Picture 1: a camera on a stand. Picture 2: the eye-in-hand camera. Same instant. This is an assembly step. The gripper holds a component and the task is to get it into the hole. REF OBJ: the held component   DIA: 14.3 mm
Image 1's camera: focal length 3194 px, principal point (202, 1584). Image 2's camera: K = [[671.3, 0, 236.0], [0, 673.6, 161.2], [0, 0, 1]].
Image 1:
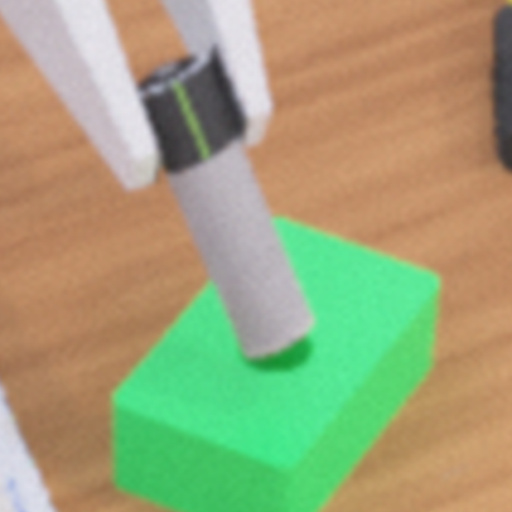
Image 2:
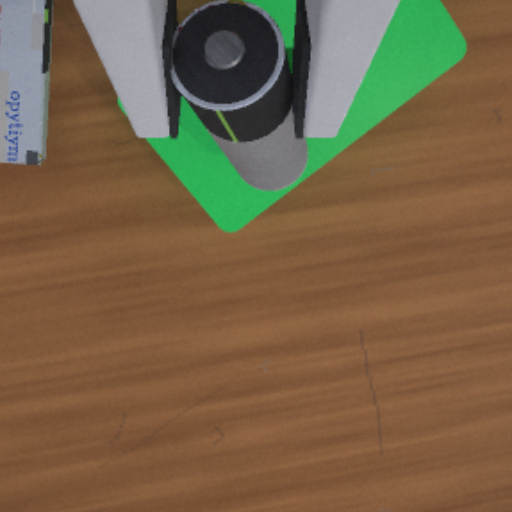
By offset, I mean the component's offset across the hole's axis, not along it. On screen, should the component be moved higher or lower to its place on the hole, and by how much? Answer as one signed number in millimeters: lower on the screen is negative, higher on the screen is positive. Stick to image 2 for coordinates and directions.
+11.8 mm

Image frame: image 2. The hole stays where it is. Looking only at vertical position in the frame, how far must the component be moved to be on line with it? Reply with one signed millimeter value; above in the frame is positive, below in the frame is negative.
+11.8 mm

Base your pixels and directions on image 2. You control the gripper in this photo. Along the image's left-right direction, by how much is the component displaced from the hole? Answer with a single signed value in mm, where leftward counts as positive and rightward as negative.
+5.1 mm

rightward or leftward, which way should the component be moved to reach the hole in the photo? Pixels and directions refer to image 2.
rightward

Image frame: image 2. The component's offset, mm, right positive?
-5.1 mm

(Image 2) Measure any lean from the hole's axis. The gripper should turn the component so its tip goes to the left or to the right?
So the tip goes to the left.

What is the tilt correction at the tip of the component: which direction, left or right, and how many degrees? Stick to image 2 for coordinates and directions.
Left, 15°

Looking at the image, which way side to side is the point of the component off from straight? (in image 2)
Right

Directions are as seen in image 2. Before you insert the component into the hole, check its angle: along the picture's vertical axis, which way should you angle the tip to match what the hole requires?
Up
